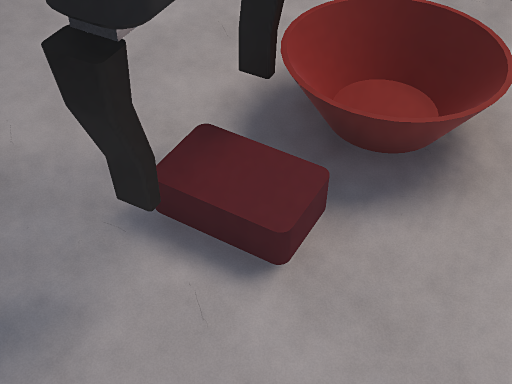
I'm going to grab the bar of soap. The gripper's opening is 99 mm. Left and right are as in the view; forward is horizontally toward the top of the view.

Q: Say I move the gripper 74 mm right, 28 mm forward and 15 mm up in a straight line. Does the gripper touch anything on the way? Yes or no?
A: No
